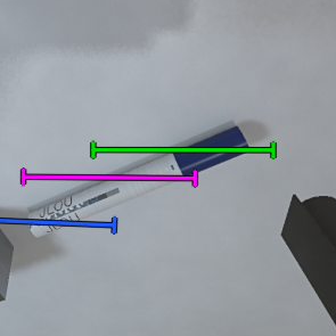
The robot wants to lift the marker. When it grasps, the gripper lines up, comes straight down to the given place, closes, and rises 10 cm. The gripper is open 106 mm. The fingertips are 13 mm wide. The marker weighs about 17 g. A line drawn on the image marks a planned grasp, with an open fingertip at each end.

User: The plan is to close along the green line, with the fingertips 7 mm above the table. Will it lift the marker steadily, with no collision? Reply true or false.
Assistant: true
